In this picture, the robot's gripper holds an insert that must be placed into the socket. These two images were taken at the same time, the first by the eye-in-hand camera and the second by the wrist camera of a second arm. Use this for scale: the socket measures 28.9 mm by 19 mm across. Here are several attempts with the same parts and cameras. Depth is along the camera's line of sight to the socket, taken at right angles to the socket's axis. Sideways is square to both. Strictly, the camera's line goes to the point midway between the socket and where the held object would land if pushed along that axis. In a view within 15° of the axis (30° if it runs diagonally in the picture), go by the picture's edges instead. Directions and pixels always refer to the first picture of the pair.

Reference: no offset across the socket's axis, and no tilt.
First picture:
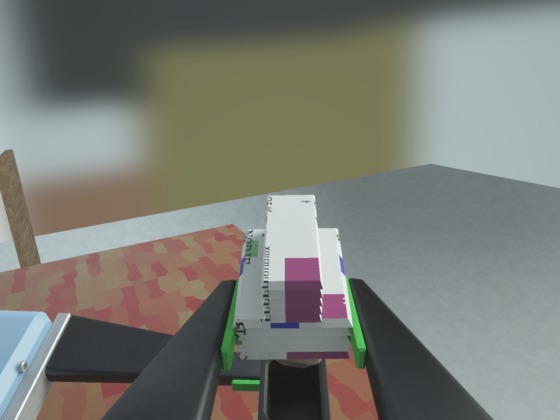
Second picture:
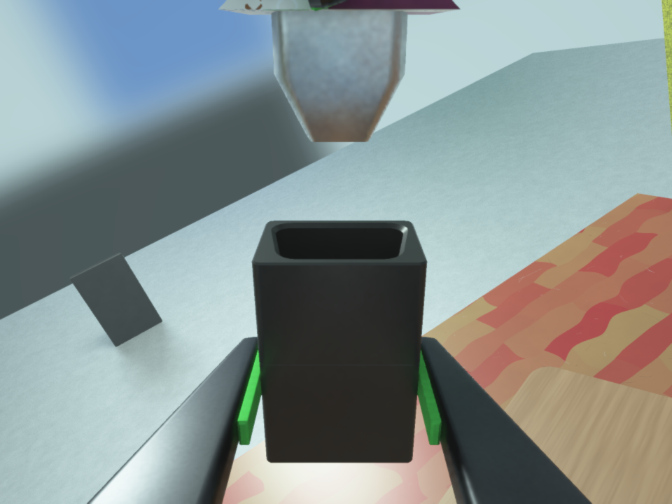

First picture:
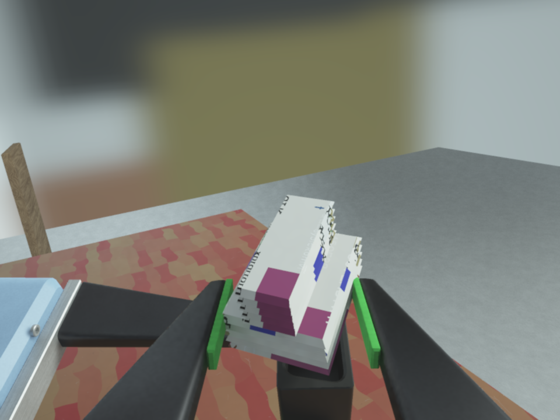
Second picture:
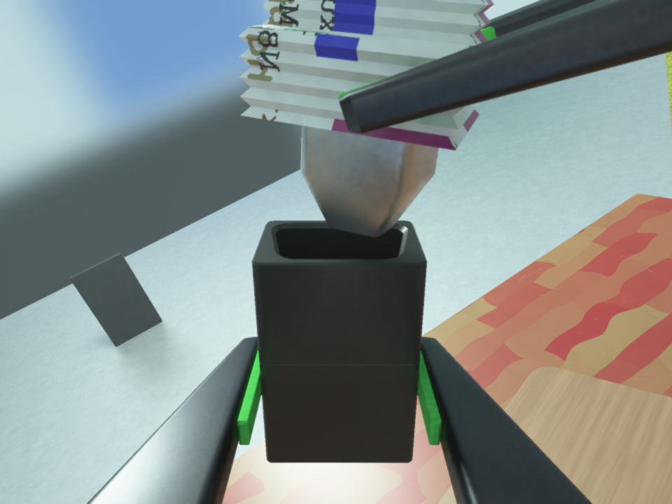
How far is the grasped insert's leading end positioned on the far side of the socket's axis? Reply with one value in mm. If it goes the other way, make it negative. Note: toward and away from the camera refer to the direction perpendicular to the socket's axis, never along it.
-4.0
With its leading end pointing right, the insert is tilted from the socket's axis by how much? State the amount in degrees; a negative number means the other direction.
4
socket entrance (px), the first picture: (312, 341)
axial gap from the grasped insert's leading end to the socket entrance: 4.2 mm

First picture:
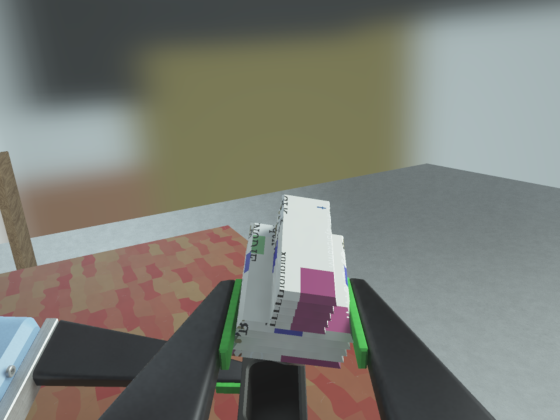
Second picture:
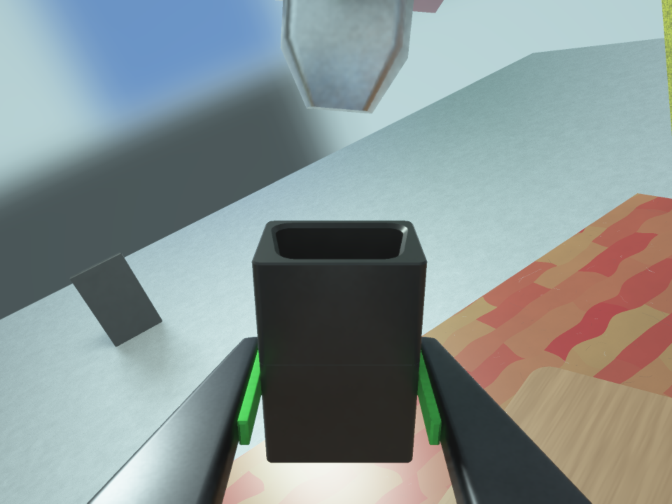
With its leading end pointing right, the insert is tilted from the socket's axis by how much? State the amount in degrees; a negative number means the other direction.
-11
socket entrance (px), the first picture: (272, 389)
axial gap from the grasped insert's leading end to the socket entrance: 26.8 mm

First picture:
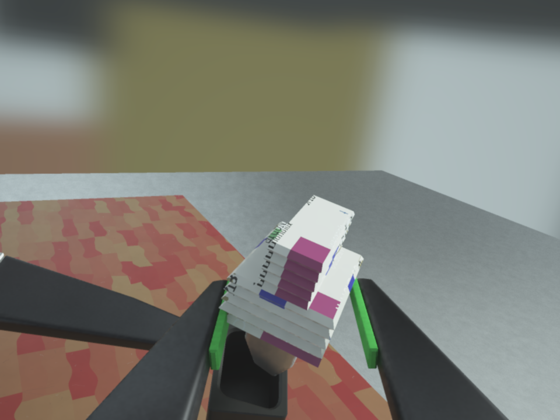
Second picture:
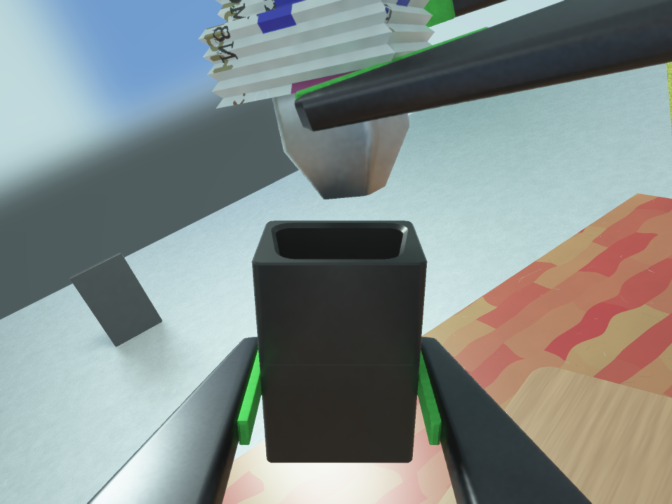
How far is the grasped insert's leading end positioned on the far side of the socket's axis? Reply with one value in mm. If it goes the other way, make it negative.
-1.6
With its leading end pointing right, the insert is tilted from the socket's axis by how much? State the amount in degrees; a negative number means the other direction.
-3
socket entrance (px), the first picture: (251, 362)
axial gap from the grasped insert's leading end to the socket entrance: 8.9 mm

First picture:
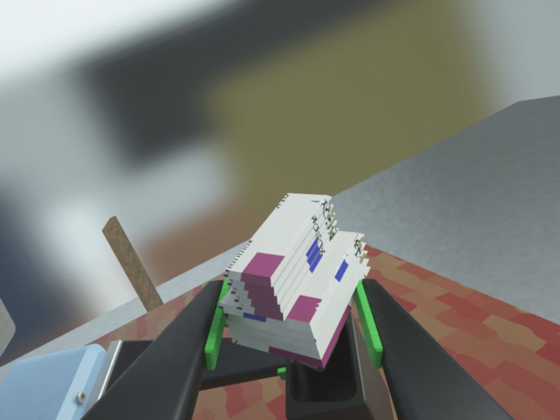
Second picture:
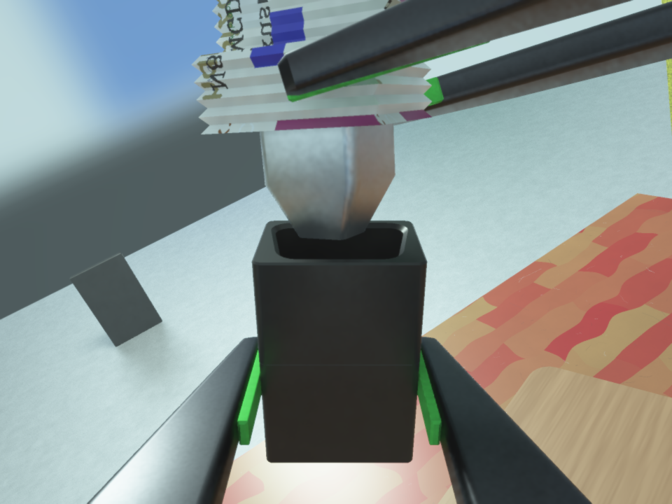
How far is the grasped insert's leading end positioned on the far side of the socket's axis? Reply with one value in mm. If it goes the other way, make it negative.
2.1
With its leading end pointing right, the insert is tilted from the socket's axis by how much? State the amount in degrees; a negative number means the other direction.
-9
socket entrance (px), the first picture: (320, 360)
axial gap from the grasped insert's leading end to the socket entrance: 1.3 mm
